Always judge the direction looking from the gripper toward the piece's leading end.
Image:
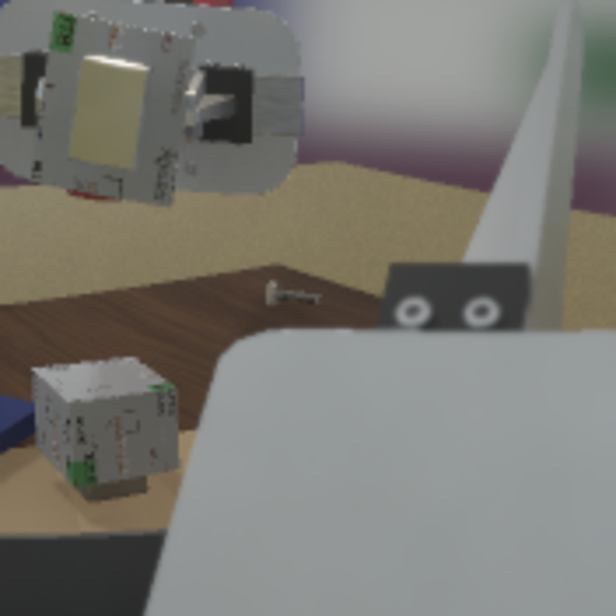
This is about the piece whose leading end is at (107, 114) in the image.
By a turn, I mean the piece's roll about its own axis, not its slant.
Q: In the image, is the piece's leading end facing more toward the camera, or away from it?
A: toward
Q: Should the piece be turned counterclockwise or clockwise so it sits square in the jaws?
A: clockwise
